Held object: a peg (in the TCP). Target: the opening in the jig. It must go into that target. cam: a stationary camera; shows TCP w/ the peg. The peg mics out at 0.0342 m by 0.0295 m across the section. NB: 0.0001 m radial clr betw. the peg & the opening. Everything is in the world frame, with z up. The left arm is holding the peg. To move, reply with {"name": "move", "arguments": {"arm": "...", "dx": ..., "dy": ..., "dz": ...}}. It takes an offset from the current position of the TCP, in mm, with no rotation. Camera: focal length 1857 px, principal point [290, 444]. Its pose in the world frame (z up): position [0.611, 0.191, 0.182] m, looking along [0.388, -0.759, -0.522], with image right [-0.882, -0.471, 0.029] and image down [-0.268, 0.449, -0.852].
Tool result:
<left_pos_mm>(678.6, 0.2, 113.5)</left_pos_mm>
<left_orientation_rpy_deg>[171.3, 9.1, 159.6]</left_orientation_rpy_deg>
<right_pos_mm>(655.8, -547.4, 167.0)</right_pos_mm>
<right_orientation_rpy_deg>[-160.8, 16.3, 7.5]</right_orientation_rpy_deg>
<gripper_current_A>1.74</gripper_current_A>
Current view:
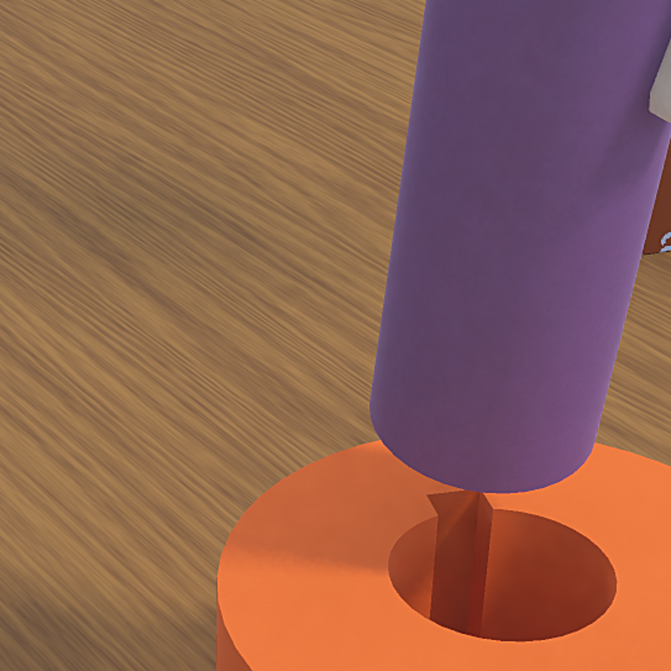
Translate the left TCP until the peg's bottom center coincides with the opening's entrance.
{"name": "move", "arguments": {"arm": "left", "dx": -7.2, "dy": 6.8, "dz": -17.9}}
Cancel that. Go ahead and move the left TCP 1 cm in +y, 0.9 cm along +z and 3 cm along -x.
{"name": "move", "arguments": {"arm": "left", "dx": -30.0, "dy": 10.0, "dz": 9.0}}
